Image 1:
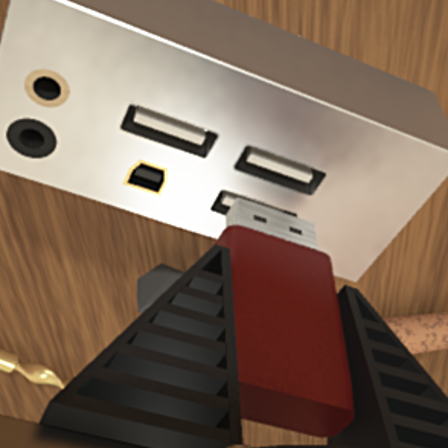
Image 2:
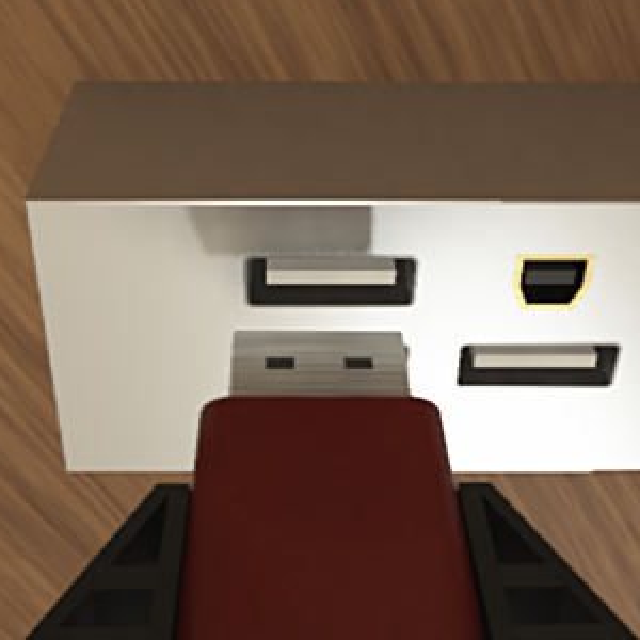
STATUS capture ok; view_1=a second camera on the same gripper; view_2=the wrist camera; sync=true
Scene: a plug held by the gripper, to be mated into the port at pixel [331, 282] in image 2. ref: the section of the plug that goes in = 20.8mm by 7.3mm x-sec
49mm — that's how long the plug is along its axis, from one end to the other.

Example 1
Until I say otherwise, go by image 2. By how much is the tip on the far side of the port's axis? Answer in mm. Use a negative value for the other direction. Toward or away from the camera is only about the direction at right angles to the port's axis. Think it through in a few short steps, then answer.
Image 2: tip at (317, 350), port at (331, 282)
Image 1: tip at (270, 219), port at (253, 212)
Let g be the gap along the axis, d the offset away from image 2's camera, and s the offset to the right in image 2
s ≈ -2.2 mm
In image 2 it looks 8.0 mm out along the axis: 0.69 g + 0.73 d + 0.01 s = 8.0
In image 1 it looks 1.9 mm out along the axis: 0.69 g - 0.67 d - 0.29 s = 1.9
Solving: g = 6.5 mm, d = 4.8 mm
Answer: 4.8
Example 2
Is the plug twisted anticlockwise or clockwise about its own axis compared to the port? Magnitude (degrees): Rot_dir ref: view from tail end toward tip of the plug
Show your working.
Across its tip, its midline runs from (233, 350) to (401, 350)
Matched to the port, that would run from (233, 350) to (401, 350)
So it's rolled about 0°
Answer: 0°
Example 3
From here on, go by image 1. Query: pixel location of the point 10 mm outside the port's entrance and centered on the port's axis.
(254, 240)
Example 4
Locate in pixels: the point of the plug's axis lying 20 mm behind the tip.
(274, 284)
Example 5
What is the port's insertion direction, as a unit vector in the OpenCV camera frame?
[0.01, -0.62, 0.78]
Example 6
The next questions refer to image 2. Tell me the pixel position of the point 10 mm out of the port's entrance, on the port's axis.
(334, 343)
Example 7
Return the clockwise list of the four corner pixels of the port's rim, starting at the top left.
(246, 257), (416, 258), (412, 305), (247, 305)
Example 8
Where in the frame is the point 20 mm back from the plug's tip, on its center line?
(323, 503)
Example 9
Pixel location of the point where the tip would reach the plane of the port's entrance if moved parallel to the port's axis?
(315, 311)
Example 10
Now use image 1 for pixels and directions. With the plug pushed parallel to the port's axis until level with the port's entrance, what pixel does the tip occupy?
(268, 201)
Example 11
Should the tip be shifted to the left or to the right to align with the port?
left
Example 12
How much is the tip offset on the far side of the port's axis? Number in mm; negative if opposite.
-3.5
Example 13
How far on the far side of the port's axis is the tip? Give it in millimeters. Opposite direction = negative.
-3.5
